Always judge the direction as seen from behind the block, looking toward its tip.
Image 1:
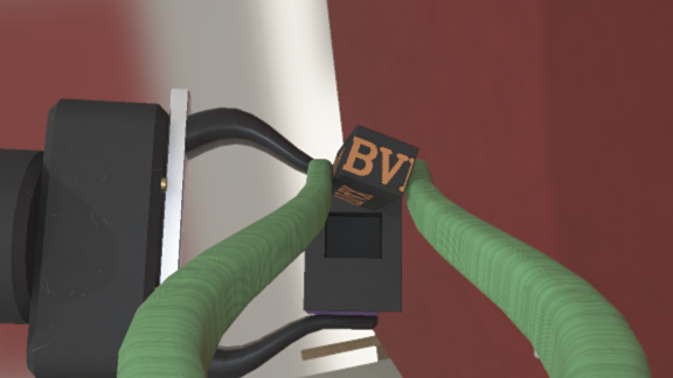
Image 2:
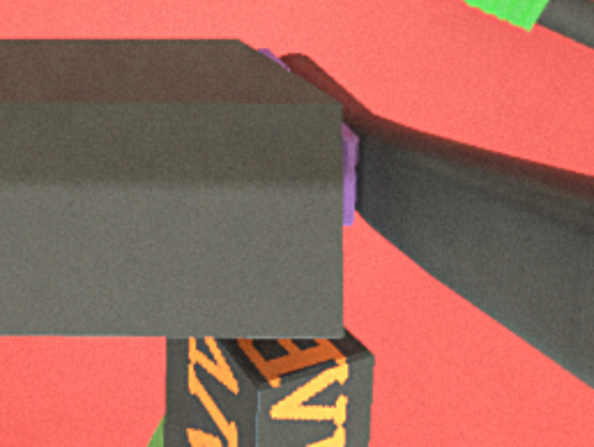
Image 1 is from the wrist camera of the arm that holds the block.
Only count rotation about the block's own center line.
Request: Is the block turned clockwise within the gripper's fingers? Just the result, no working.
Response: Yes
